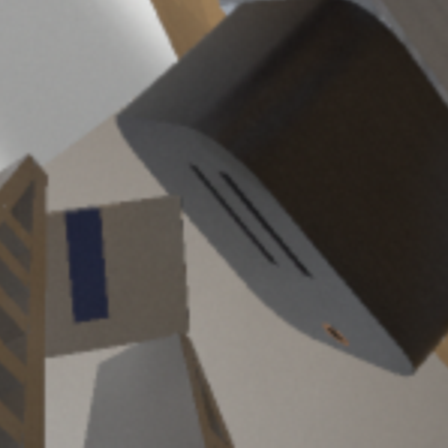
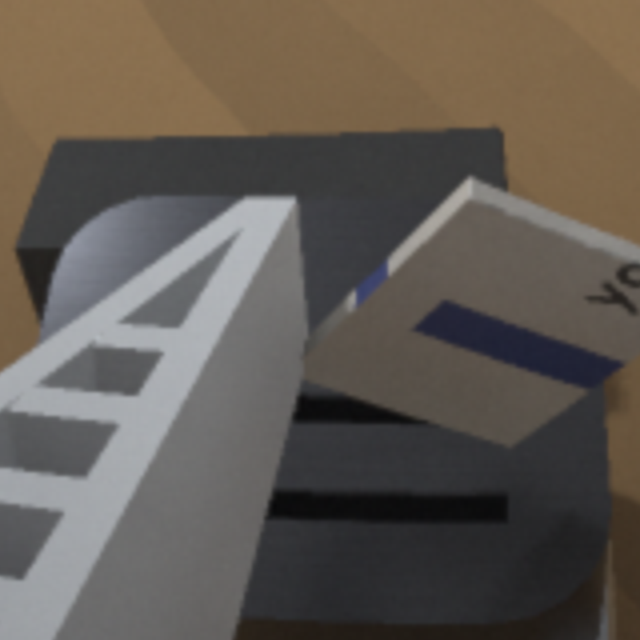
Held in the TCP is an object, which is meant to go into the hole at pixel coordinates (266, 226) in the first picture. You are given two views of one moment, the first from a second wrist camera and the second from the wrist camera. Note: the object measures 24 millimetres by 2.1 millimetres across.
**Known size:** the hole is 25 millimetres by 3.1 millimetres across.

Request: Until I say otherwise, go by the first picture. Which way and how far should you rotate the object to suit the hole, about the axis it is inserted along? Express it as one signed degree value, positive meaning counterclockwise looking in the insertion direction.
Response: +2°
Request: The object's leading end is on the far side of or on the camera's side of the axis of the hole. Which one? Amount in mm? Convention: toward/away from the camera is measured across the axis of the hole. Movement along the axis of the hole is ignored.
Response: far side, 3.3 mm
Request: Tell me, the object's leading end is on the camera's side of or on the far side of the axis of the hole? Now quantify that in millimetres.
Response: far side, 3.3 mm
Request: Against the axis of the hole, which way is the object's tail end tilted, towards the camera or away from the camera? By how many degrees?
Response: towards, 15 degrees
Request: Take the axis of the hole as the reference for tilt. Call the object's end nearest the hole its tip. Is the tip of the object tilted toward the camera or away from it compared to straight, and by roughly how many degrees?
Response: Away from the camera, 15°
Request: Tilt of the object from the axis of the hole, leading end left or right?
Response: right
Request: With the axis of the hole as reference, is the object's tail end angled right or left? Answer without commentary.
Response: left
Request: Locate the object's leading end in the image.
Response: [183, 264]
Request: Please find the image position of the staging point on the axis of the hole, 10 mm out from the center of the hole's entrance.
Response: [223, 269]
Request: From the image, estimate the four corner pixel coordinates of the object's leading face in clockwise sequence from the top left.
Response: [176, 193], [181, 196], [190, 332], [185, 328]
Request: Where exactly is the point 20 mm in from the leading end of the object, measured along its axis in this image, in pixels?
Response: [63, 283]
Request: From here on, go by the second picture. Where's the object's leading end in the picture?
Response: [402, 404]
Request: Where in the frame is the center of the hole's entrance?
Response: [383, 506]
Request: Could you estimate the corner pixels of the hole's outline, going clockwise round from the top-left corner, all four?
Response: [262, 489], [507, 493], [507, 520], [260, 516]
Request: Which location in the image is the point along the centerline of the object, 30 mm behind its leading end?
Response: [585, 251]
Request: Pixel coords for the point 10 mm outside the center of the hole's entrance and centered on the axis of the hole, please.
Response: [371, 467]
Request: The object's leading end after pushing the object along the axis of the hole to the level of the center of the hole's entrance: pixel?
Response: [415, 461]
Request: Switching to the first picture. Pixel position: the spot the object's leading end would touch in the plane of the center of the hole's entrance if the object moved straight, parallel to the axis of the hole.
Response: [240, 209]
